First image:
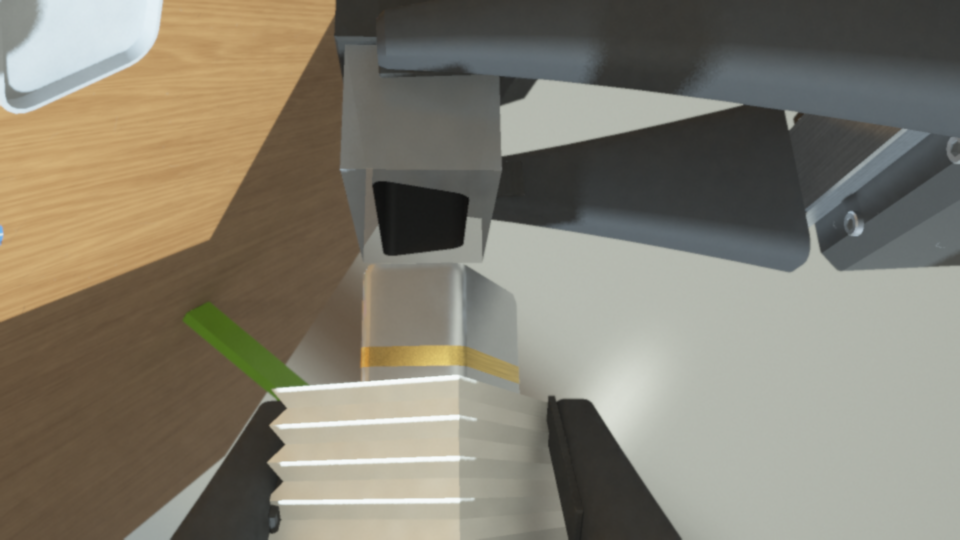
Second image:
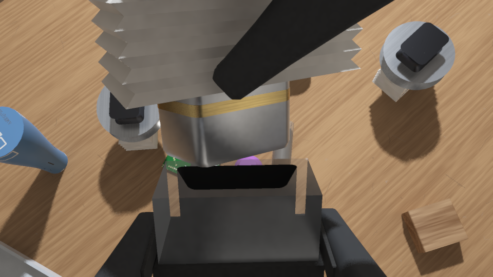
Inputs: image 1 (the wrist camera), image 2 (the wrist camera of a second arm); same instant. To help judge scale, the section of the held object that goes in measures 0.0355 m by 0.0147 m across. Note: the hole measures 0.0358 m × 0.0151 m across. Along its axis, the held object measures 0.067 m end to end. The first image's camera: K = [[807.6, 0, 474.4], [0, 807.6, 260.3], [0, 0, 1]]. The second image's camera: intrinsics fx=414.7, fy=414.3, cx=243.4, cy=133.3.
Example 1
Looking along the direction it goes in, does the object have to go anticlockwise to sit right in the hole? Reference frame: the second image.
No
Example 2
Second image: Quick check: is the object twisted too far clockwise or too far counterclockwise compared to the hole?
counterclockwise
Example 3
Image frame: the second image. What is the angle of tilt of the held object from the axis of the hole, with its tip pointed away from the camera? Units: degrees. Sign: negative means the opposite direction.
0
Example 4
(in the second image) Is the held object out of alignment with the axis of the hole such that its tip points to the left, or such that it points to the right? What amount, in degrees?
2° right
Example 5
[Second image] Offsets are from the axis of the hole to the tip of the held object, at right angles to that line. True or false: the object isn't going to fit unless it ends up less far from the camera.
False
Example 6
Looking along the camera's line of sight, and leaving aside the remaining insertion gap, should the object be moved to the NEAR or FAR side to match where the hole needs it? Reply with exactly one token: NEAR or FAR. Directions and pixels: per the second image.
FAR
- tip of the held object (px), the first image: (452, 285)
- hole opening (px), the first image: (422, 223)
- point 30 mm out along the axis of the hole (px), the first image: (421, 399)
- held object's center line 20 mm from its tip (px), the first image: (453, 405)
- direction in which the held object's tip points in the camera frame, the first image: [-0.01, -0.96, 0.28]
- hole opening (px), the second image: (237, 176)
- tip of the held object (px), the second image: (235, 148)
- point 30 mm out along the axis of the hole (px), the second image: (235, 72)
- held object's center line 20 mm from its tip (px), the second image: (231, 73)
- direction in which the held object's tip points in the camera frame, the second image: [0.04, 0.93, 0.35]
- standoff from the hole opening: 11 mm
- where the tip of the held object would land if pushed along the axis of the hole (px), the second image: (236, 184)
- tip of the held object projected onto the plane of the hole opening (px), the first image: (451, 224)
